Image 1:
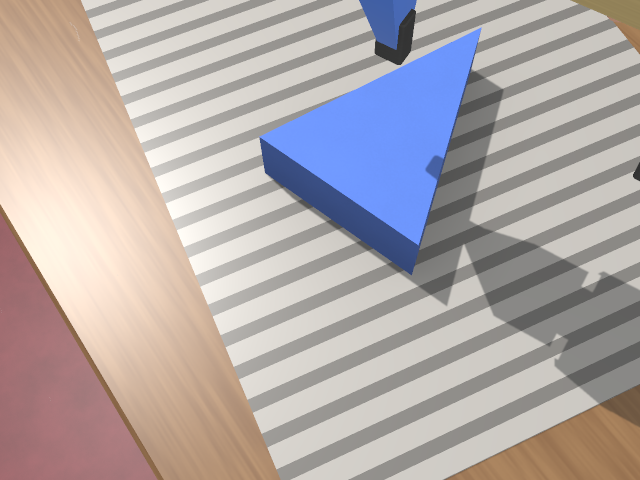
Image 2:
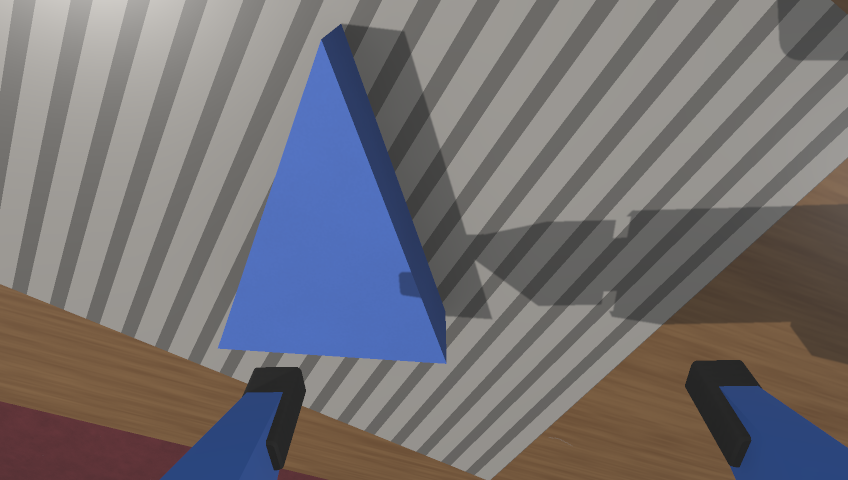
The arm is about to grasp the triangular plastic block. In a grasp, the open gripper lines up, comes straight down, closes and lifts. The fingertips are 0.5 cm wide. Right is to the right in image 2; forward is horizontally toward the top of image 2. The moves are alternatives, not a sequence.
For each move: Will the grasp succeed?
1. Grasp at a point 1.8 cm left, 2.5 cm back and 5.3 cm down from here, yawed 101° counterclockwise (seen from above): No
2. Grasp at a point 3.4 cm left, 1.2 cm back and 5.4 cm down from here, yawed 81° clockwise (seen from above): No
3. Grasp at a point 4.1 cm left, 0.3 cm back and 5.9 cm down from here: Yes
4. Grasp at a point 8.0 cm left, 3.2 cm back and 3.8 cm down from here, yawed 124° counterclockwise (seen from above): No
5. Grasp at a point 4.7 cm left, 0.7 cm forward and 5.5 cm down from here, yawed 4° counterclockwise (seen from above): Yes
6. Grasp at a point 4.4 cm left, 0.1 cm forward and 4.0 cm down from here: No
